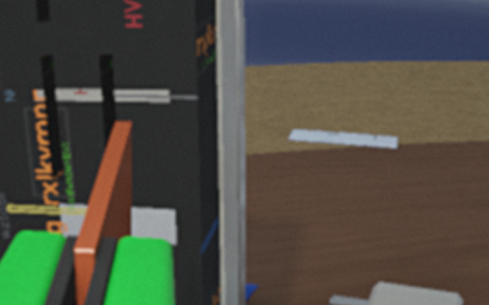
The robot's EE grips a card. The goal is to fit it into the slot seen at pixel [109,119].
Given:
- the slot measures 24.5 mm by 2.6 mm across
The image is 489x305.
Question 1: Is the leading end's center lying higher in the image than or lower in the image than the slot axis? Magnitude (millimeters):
Lower, 1.4 mm
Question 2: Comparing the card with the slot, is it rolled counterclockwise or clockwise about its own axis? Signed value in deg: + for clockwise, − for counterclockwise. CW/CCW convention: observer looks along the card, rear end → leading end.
+5
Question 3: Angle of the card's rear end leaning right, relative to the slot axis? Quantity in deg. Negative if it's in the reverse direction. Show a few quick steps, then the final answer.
Leading end at (124, 198)
10 mm back along its center line: (114, 235)
If it were straight, that would be at (101, 226)
The difference has a component of 12.7 px right
At about 7.26 px/mm, that's 12.7 / 7.26 = 1.7 mm
Its rear end leans asin(1.7 / 10) = 10° that way, so its leading end points left
=> +10
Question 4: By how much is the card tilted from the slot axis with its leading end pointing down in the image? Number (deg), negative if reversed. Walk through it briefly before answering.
Leading end at (124, 198)
10 mm back along its center line: (114, 235)
If it were straight, that would be at (101, 226)
The difference has a component of 9.3 px down in the image
At about 6.99 px/mm, that's 9.3 / 6.99 = 1.3 mm
Its rear end leans asin(1.3 / 10) = 7° that way, so its leading end points up in the image
=> -7
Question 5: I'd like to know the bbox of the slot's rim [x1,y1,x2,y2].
[98, 53, 120, 182]
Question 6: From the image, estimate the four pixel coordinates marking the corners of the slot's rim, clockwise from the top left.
(98, 54), (112, 53), (120, 182), (107, 181)
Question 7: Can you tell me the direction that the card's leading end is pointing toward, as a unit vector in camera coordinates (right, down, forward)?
[0.05, -0.63, 0.78]
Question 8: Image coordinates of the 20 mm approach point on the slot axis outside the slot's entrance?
(69, 153)
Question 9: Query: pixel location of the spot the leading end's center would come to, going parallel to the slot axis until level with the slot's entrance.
(182, 130)
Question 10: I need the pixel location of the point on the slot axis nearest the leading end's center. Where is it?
(35, 183)
